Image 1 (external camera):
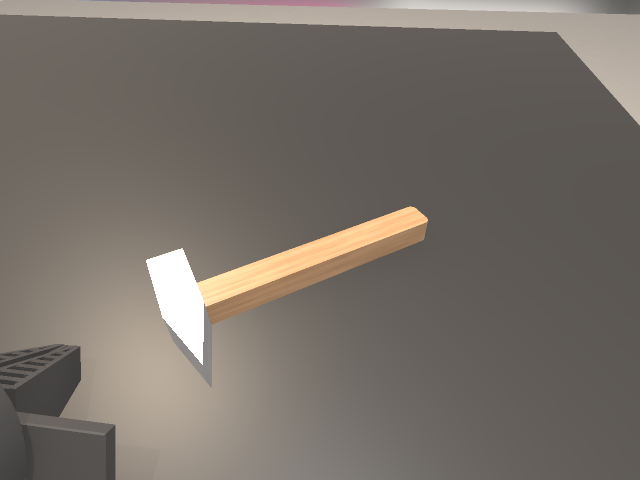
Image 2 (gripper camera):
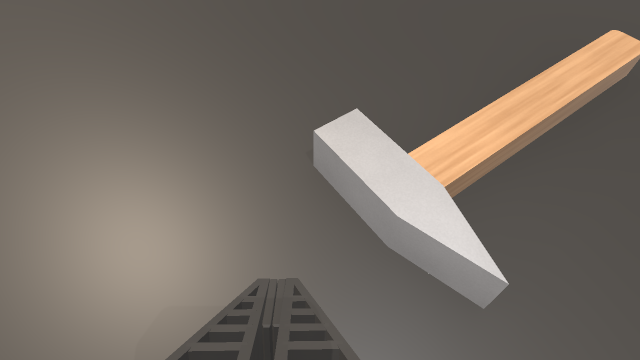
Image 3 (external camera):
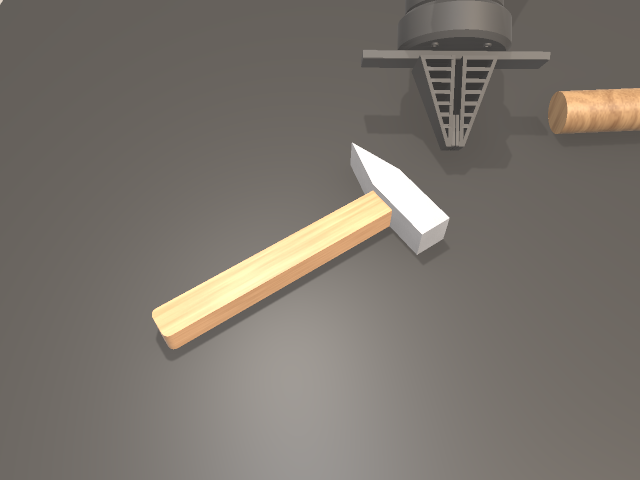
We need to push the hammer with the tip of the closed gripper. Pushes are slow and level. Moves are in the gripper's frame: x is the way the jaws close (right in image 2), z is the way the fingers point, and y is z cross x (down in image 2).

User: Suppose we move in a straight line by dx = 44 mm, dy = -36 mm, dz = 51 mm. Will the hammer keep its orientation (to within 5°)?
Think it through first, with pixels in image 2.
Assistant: The push goes from [278, 303] to [394, 150].
In image 2, it goes mostly up.
The center of mass is at [407, 181]. Projected to the push's height, it's at [409, 174].
The push's line passes left of the center of mass.
Pushing up, left of the center of mass, turns it clockwise.
Answer: No.

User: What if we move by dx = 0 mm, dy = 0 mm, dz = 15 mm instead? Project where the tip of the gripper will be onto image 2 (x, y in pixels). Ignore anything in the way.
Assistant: [282, 276]
